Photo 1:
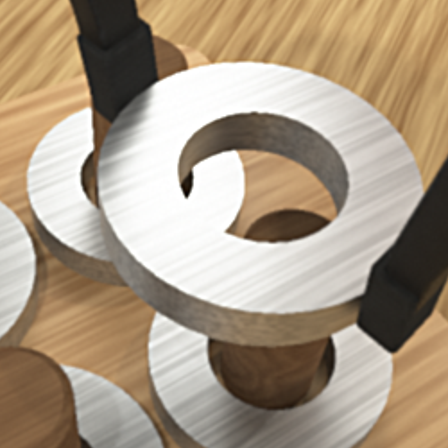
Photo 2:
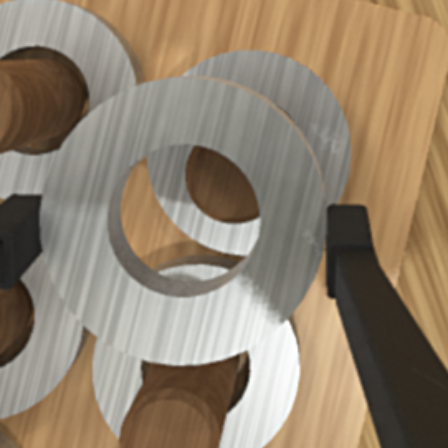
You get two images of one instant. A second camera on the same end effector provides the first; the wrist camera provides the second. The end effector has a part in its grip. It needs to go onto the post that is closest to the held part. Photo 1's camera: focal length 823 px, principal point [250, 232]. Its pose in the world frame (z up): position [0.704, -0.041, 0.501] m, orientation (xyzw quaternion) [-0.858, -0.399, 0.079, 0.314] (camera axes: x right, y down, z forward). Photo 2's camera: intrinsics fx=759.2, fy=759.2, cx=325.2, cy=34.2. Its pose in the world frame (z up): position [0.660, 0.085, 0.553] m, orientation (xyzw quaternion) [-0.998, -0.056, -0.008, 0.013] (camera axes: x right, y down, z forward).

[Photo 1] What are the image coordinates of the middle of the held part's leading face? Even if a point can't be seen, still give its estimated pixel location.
[256, 211]
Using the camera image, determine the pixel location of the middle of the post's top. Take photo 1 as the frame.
[299, 248]
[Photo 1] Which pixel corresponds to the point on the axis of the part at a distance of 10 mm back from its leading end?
[262, 180]
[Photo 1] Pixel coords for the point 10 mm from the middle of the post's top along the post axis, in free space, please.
[307, 220]
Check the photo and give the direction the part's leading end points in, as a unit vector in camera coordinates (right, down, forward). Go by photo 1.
[-0.12, 0.60, 0.79]
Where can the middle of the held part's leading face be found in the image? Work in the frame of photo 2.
[192, 209]
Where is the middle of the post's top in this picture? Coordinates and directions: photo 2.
[234, 175]
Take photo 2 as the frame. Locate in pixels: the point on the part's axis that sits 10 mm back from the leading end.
[185, 218]
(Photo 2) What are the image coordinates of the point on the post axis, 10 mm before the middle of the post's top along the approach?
[229, 182]
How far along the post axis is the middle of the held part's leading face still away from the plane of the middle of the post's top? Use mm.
11 mm
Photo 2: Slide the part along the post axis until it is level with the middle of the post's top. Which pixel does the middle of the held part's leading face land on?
[198, 201]
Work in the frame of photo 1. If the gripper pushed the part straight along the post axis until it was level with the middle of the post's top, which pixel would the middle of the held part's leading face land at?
[250, 241]
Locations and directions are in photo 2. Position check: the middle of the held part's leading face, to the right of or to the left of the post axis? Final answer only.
Left
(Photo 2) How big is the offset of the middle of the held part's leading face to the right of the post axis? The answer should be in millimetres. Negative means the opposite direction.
-9
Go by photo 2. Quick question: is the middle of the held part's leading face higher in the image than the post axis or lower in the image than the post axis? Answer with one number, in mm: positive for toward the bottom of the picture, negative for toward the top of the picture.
6
